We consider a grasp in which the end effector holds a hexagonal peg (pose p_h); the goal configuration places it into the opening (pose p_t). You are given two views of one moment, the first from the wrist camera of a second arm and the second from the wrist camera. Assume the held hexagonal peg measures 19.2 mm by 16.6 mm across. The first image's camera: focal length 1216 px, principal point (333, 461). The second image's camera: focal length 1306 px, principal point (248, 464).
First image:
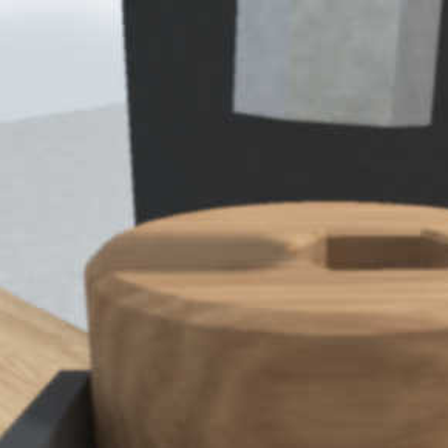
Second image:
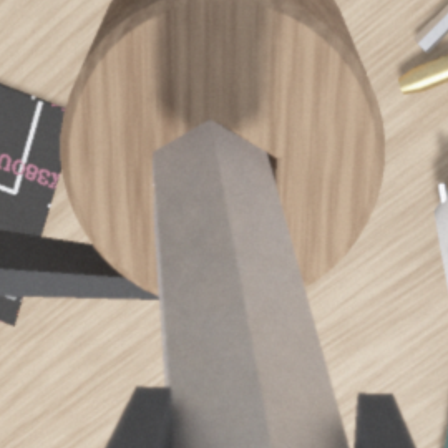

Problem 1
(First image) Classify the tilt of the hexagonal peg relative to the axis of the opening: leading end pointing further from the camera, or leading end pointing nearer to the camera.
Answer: Nearer

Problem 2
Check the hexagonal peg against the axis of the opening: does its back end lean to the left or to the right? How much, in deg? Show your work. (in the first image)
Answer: Leading end at (332, 118)
10 mm back along its center line: (339, 9)
If it were straight, that would be at (332, 8)
The difference has a component of 6.6 px to the right
At about 10.59 px/mm, that's 6.6 / 10.59 = 0.6 mm
Its back end leans asin(0.6 / 10) = 3° that way, so its leading end points to the left
Final answer: Right, 3°

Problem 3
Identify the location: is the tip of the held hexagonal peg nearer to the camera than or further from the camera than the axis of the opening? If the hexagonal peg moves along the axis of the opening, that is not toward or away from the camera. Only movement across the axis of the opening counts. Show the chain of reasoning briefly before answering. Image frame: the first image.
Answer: The first image: leading end at (332, 118), opening at (381, 247)
The second image: leading end at (209, 183), opening at (219, 190)
Let g be the gap along the axis, d the offset away from the first image's camera, and s the offset to the right in the first image
s ≈ -5.0 mm
In the first image it looks 12.4 mm out along the axis: 0.97 g + 0.22 d = 12.4
In the second image it looks -1.5 mm across the axis (right is positive): 1.0 d - 0.08 s = -1.5
Solving: g = 13.2 mm, d = -1.9 mm
Final answer: Nearer

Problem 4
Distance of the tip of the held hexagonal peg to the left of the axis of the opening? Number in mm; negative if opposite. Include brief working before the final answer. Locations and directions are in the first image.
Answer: Leading end at (332, 118), opening at (381, 247)
Gap along the axis ≈ 13.2 mm
Pushed straight in, it lands at (331, 251)
Its miss has a component of 49.4 px to the left
Scale that way ≈ 9.78 px/mm
Offset = 49.4 / 9.78 = 5.1 mm
Final answer: +5.1
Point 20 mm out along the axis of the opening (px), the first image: (385, 43)
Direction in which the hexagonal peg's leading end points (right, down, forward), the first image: [-0.07, 0.95, 0.32]
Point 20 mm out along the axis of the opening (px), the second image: (218, 232)
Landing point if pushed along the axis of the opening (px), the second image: (210, 158)

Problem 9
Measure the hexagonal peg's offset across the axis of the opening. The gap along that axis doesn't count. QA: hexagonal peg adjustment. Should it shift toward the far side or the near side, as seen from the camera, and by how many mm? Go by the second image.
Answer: Far side, 5.2 mm
